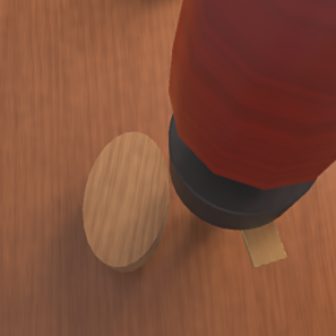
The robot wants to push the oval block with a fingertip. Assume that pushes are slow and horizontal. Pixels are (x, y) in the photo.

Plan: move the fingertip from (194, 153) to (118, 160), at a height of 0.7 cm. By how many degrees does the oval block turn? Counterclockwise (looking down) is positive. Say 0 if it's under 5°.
36
